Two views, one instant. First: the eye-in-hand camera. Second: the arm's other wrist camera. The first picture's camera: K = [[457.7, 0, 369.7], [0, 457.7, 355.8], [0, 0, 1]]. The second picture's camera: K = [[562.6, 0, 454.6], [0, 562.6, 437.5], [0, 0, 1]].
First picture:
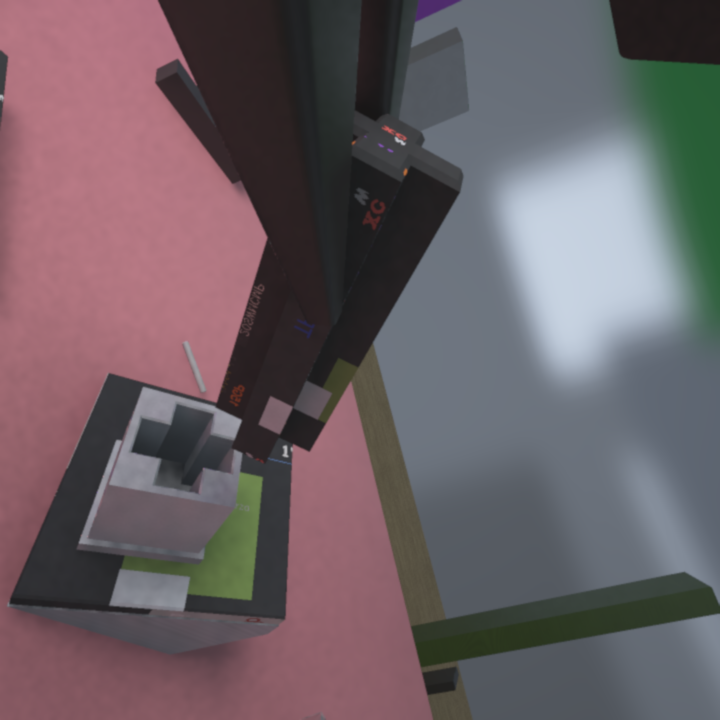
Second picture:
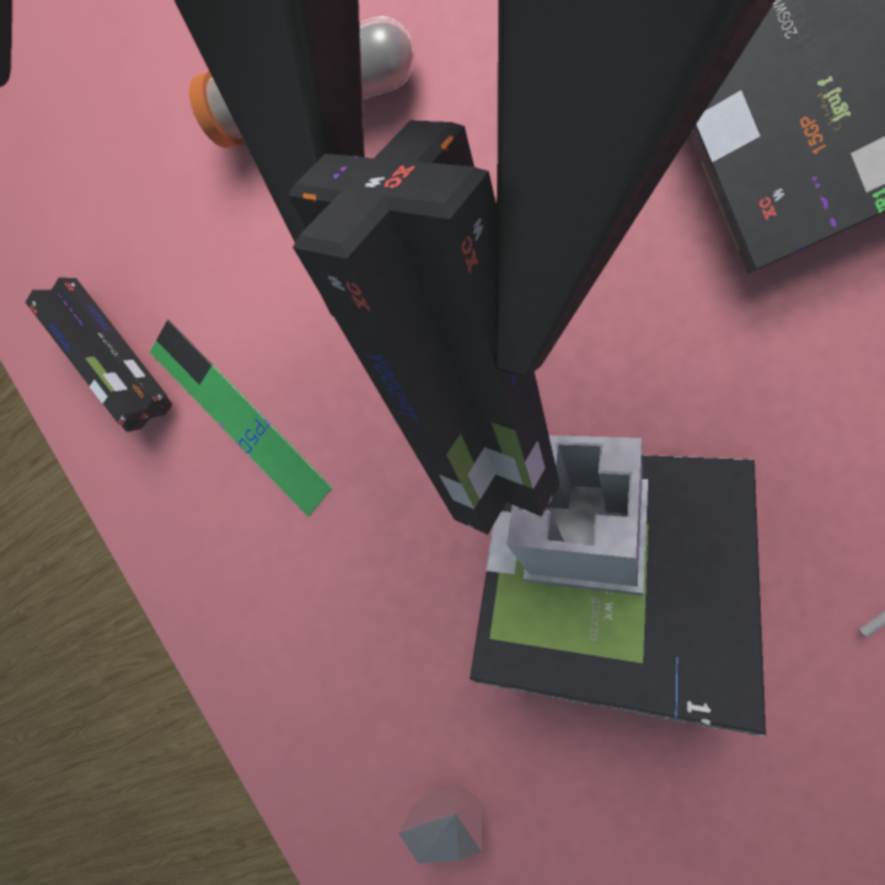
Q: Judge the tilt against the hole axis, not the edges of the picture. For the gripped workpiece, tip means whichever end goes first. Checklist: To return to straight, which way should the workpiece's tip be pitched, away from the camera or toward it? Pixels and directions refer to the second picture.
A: The tip should be pitched 6.8° away from the camera.
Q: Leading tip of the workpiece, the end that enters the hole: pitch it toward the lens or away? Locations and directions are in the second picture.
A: Away
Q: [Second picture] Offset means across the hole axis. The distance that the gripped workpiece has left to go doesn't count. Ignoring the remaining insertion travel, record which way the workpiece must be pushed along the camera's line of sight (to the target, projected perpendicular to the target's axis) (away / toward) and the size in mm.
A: Away, 6.1 mm
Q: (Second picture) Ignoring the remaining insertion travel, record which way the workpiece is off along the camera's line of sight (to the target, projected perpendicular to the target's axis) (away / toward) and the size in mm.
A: Toward, 6.1 mm
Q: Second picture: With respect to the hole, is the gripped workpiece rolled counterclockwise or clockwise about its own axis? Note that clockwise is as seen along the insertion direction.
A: Clockwise
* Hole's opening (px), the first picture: [187, 445]
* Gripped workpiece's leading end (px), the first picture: [268, 420]
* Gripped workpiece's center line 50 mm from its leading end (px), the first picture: [325, 291]
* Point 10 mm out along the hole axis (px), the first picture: [196, 430]
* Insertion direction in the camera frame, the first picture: [-0.52, 0.63, 0.57]
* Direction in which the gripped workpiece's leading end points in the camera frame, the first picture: [-0.40, 0.67, 0.62]
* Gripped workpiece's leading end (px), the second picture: [500, 481]
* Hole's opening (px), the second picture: [574, 491]
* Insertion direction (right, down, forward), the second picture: [0.29, 0.44, 0.85]
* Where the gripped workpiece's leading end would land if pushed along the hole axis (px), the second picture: [528, 529]
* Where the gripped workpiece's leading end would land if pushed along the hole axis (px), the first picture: [221, 486]
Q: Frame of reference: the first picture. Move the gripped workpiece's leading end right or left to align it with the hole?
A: Left
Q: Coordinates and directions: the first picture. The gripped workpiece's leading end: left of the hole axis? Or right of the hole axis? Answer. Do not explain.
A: Right
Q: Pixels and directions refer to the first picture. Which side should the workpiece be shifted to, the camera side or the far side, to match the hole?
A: The far side, 8.1 mm.
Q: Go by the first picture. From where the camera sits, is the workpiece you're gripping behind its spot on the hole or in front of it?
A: In front
